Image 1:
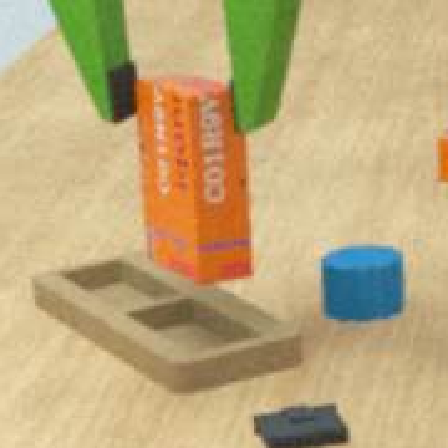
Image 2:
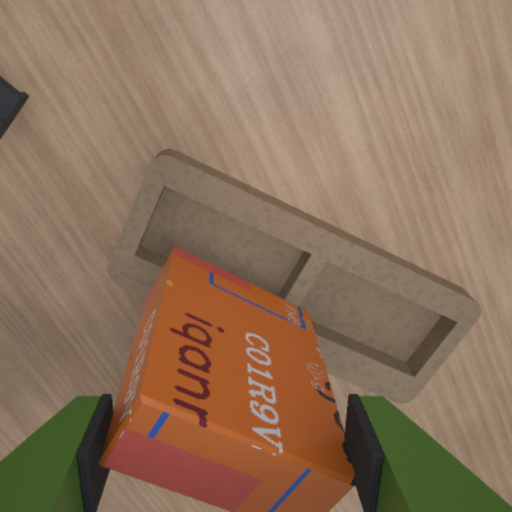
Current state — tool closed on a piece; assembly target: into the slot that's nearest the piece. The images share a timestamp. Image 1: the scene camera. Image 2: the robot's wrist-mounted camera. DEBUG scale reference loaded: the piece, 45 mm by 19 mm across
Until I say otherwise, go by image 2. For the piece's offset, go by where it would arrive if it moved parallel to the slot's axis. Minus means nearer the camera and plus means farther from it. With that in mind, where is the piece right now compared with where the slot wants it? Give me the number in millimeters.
+8.7 mm
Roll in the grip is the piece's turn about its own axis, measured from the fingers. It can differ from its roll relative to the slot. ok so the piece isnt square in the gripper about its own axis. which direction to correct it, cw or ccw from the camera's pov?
ccw
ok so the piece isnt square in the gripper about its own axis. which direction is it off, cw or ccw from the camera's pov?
cw
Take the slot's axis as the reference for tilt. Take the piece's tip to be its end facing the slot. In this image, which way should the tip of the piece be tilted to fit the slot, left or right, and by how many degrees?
Right, 2 degrees
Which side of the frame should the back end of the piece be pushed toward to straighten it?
Left
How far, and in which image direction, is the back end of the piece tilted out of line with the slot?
2° to the right
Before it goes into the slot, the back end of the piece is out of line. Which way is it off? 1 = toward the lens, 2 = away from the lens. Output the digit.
2
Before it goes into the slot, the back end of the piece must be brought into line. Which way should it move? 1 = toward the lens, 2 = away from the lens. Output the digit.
1
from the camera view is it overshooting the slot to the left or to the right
to the right
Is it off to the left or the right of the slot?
right
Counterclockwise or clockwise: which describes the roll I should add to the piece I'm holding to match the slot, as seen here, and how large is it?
Counterclockwise, 4°.
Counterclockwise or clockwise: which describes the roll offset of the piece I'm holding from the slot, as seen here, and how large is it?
Clockwise, 4°.
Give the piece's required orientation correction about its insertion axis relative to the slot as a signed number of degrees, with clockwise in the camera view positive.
-4°
